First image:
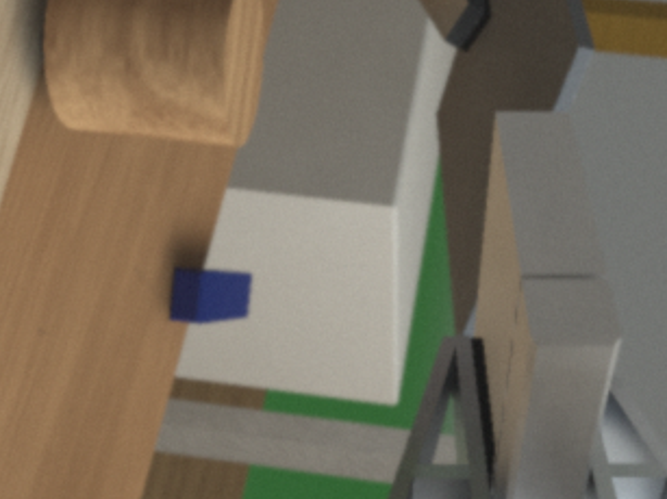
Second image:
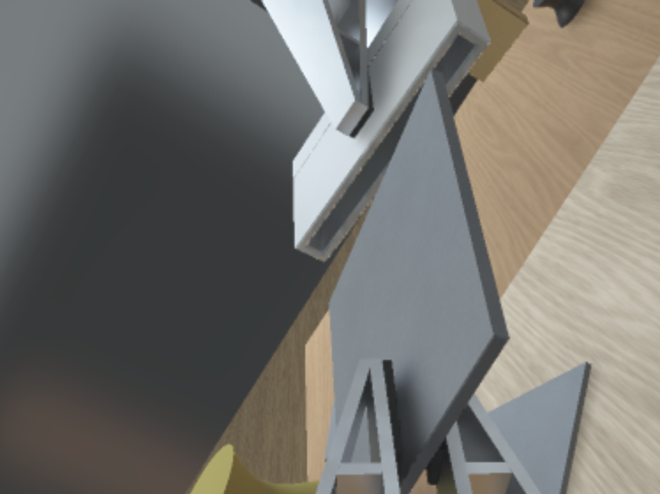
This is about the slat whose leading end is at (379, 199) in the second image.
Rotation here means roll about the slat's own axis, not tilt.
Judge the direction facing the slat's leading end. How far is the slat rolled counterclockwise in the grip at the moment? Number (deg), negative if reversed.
+16.6
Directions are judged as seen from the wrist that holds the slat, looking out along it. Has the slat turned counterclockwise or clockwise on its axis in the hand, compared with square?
Clockwise
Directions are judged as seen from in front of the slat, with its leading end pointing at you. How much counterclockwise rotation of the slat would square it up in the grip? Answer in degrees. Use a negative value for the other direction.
-16.6
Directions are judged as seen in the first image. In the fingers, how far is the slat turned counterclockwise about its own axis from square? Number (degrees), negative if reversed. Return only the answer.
+16.6
